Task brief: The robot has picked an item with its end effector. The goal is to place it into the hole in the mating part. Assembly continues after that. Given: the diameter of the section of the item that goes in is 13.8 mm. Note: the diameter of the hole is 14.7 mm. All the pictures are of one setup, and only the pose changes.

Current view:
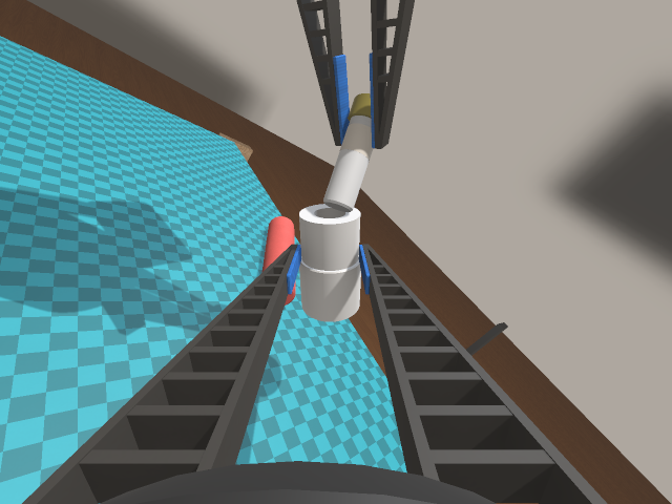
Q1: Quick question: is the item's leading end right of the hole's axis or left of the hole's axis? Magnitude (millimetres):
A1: 3 mm right
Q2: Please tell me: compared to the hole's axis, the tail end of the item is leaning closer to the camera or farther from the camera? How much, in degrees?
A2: 29.6° farther
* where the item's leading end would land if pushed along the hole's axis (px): (337, 215)

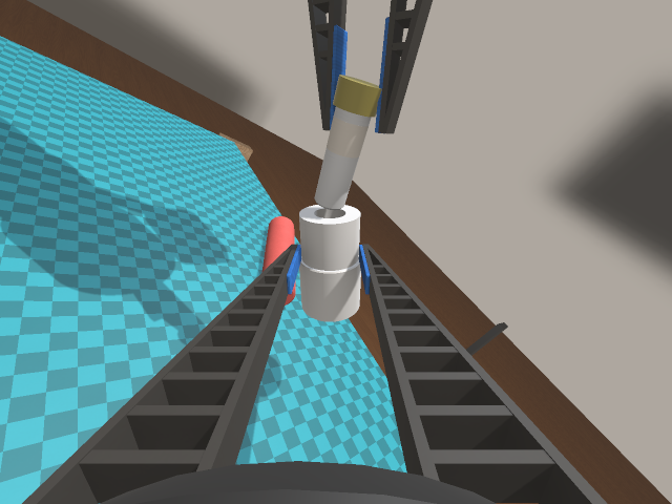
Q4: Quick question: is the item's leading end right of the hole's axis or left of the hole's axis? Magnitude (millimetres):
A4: 0 mm
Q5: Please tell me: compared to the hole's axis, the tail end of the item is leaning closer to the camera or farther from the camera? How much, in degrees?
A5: 9.4° closer
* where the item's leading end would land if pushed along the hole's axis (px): (329, 213)
